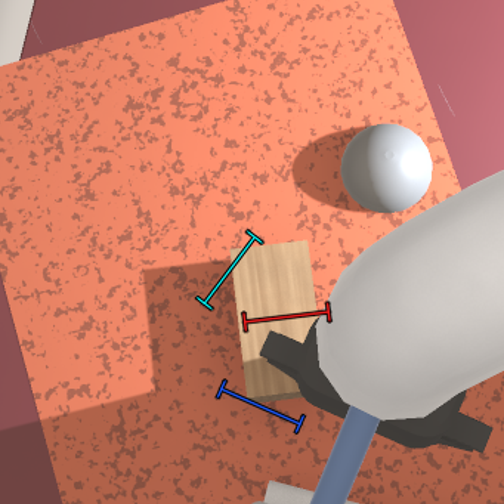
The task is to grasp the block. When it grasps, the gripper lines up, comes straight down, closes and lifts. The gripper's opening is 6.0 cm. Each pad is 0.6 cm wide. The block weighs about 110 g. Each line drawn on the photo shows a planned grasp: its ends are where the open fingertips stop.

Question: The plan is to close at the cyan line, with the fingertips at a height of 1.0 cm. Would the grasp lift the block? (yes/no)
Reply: no
